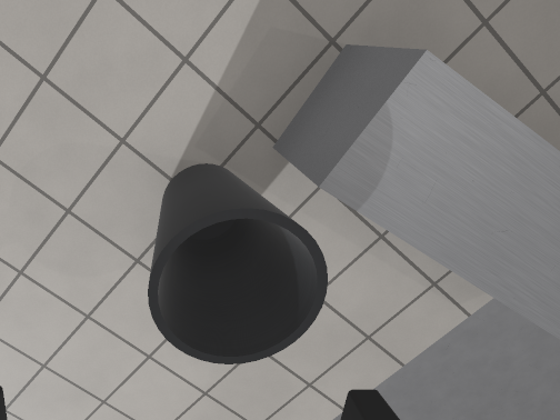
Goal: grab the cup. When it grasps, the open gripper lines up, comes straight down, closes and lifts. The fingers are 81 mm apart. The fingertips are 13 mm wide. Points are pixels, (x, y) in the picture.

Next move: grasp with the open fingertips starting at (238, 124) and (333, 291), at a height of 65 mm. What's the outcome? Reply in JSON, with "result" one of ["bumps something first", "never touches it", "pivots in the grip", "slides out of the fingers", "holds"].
{"result": "slides out of the fingers"}
